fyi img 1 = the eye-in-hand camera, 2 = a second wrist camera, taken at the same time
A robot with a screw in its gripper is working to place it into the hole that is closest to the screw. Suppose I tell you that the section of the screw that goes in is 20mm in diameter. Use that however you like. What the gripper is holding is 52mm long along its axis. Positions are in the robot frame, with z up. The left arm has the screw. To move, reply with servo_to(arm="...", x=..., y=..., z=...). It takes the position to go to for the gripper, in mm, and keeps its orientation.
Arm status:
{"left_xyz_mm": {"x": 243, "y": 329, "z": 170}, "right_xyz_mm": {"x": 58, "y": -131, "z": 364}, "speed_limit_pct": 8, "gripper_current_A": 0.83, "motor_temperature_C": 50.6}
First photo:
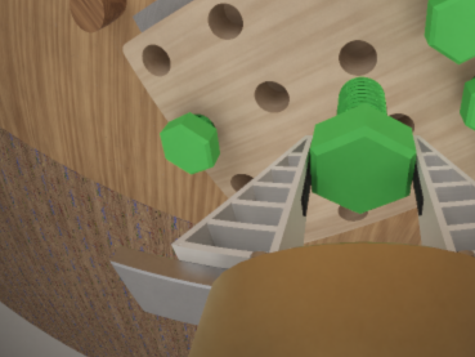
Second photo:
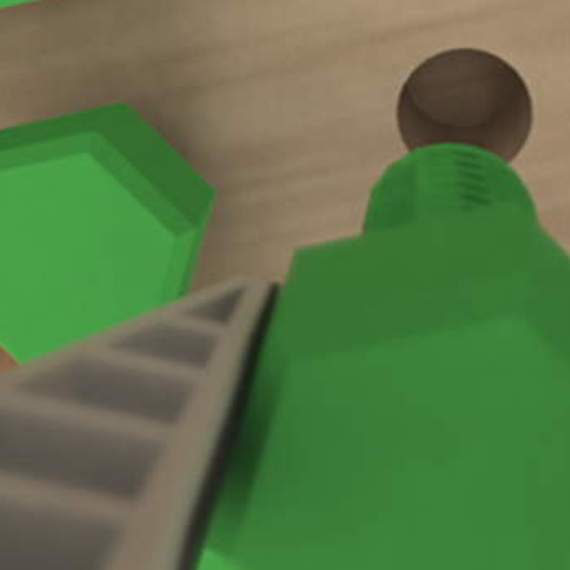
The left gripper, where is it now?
{"x": 243, "y": 329, "z": 170}
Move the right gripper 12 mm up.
servo_to(arm="right", x=58, y=-131, z=376)
